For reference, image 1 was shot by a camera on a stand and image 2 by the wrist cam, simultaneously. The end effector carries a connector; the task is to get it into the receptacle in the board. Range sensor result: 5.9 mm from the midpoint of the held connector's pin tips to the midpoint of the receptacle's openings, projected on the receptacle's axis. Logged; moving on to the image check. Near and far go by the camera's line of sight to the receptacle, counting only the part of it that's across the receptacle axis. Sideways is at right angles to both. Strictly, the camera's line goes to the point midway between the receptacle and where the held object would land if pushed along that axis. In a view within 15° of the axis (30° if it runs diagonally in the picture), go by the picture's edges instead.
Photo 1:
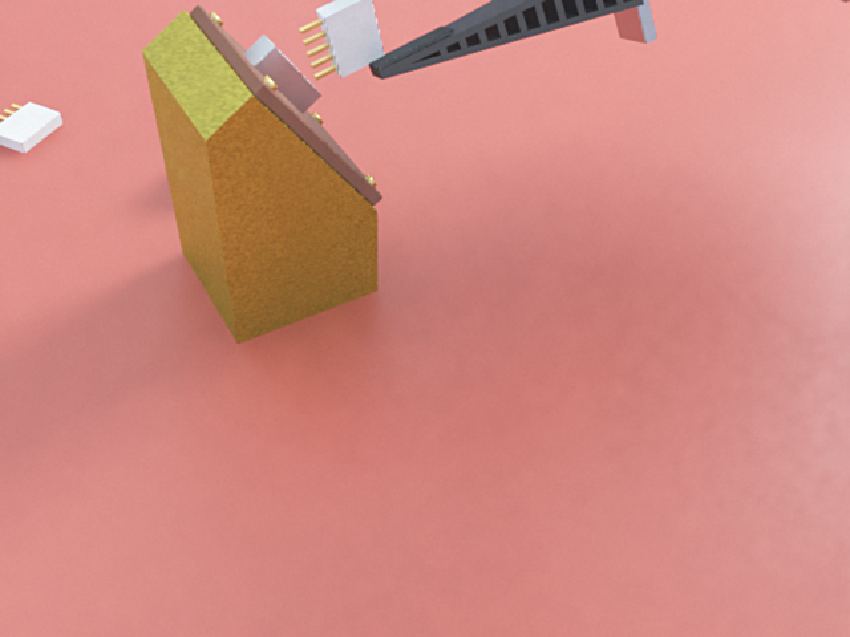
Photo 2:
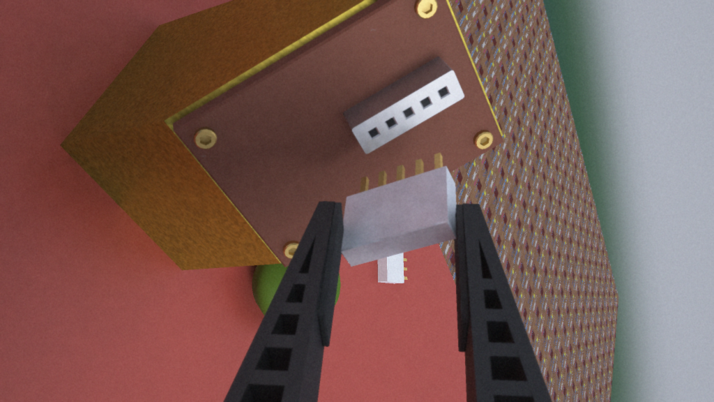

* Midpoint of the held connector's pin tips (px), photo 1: [308, 55]
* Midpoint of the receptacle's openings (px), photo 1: [293, 65]
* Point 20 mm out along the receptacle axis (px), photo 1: [335, 24]
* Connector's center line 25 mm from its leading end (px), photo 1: [369, 25]
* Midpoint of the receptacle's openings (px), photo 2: [408, 113]
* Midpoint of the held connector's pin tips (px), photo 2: [401, 167]
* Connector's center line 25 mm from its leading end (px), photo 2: [397, 238]
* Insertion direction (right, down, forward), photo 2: [-0.26, -0.55, 0.80]
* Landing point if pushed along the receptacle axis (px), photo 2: [394, 156]
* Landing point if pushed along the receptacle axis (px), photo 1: [296, 67]

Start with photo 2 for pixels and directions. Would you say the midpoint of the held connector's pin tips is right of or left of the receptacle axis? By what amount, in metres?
Left, 0.0092 m

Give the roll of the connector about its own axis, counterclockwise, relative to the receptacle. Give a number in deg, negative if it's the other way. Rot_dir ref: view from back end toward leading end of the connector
0

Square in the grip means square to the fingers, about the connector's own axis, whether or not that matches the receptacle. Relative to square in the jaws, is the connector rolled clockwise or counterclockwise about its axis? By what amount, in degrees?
Counterclockwise, 23°

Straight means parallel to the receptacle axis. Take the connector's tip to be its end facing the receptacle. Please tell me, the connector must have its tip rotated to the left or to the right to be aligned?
To the left.

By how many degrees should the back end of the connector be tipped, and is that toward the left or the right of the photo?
21°, toward the right.

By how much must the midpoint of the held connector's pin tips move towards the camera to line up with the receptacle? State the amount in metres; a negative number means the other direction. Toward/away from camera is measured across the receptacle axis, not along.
0.0085

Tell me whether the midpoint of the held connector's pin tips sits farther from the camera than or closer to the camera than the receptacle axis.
Farther

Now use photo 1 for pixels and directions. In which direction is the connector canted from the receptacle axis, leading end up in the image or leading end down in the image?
Up
